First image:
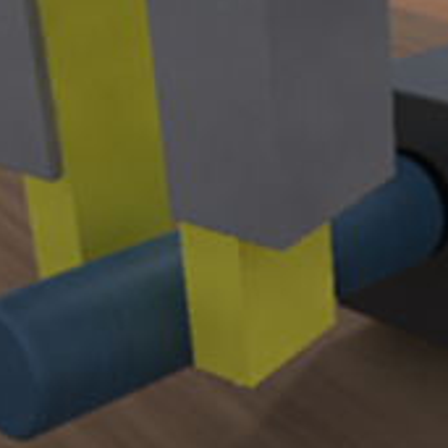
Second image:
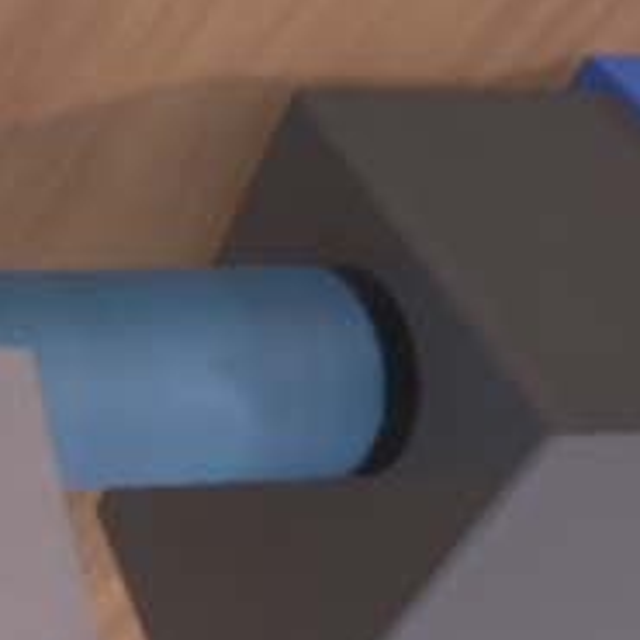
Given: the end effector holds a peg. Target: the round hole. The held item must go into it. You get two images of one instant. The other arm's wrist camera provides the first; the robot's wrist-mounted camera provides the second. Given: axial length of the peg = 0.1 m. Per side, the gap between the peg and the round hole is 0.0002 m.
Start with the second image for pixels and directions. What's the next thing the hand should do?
It's lined up and straight, so slide it straight in.
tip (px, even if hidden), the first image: (398, 207)
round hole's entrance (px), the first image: (406, 203)
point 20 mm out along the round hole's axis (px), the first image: (341, 230)
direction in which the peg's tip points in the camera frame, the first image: [0.74, -0.26, 0.63]
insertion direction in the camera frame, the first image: [0.74, -0.26, 0.62]
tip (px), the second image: (323, 369)
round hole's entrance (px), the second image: (347, 369)
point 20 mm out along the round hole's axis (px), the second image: (177, 373)
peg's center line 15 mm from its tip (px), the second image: (196, 373)
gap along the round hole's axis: 3 mm
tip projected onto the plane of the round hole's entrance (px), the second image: (346, 369)
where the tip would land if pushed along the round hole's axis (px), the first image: (407, 204)
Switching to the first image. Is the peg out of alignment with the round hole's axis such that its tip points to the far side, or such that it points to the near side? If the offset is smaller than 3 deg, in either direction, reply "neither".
neither
